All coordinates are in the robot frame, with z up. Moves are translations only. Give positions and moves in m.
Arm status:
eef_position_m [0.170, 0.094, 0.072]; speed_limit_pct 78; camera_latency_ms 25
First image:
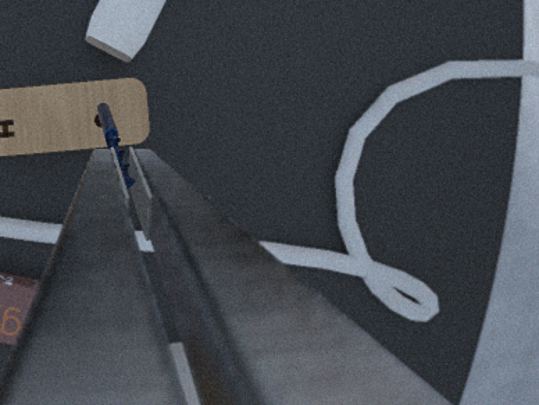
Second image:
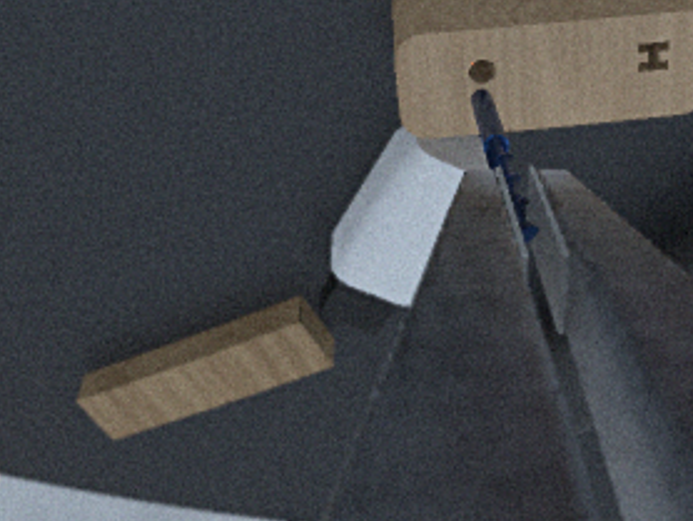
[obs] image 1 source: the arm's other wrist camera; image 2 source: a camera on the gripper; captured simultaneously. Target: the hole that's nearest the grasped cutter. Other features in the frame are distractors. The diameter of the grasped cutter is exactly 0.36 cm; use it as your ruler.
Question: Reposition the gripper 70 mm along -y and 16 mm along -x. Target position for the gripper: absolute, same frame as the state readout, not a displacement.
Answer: [0.154, 0.024, 0.072]
